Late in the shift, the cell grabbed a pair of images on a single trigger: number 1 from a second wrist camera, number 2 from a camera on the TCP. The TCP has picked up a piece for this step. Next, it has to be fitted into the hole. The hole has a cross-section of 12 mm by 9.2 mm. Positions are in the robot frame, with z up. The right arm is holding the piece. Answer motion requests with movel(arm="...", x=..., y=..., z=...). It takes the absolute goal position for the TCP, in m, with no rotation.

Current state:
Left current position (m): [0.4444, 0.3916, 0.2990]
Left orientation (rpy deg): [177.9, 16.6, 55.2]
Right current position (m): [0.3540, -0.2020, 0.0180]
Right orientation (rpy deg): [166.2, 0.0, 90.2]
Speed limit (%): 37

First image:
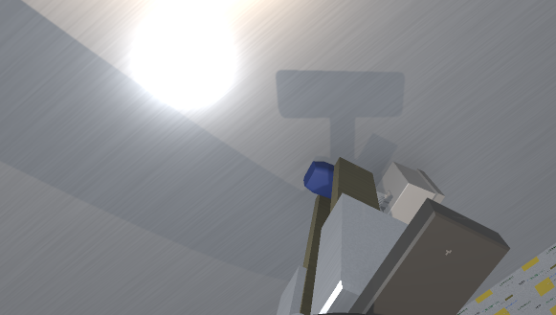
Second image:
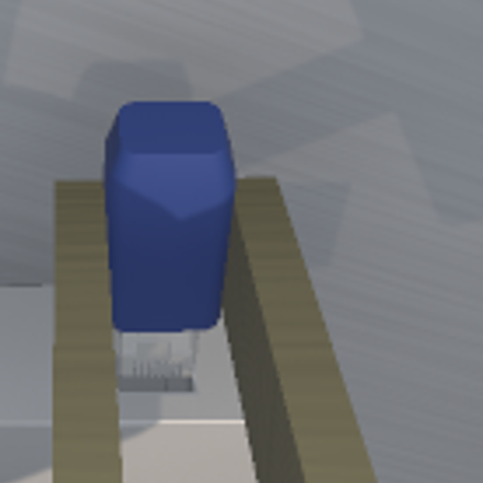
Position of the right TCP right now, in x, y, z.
[0.3540, -0.2020, 0.0180]
